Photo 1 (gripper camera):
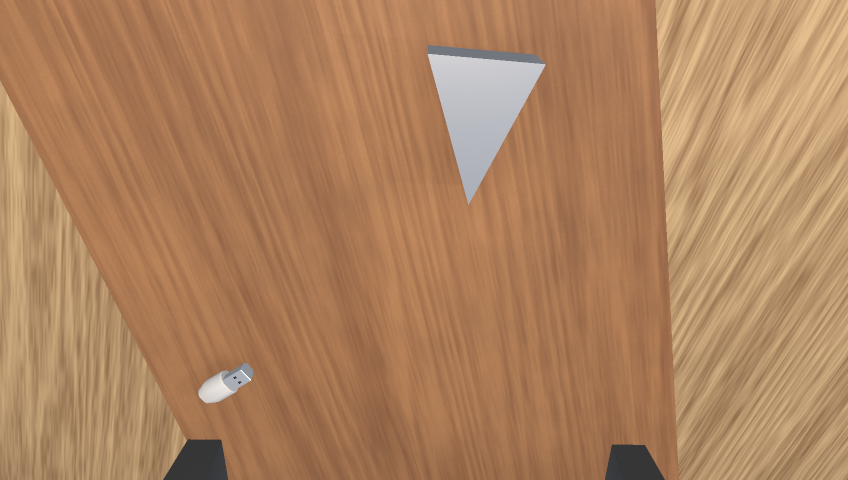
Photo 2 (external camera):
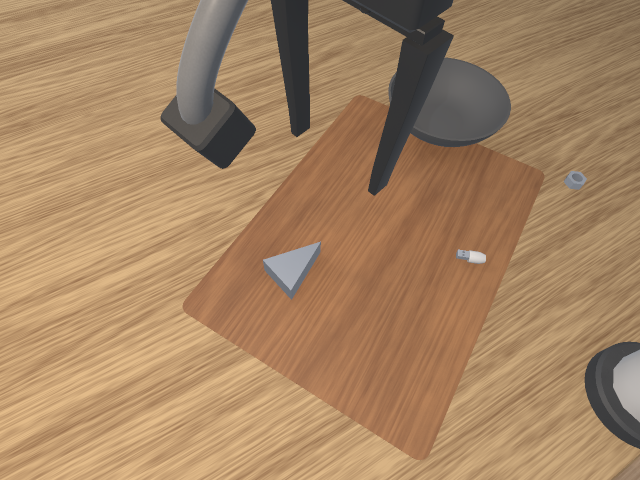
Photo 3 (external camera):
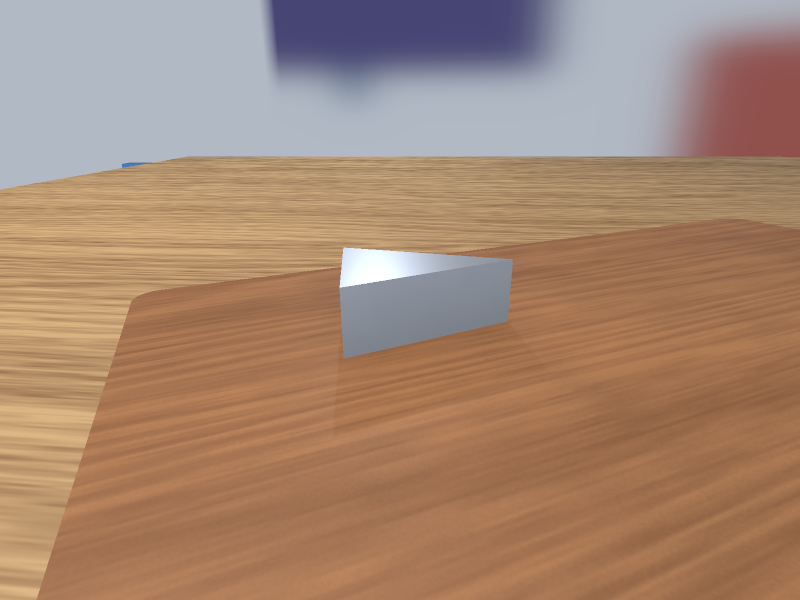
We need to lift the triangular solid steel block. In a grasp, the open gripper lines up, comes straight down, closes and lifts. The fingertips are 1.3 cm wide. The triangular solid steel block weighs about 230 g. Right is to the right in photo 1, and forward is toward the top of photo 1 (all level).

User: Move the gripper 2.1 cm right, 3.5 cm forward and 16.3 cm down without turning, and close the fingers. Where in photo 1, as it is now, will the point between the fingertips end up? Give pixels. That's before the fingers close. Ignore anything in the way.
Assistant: [472, 85]

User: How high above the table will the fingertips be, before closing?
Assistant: 0.8 cm

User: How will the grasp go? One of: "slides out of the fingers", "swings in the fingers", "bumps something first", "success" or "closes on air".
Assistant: success
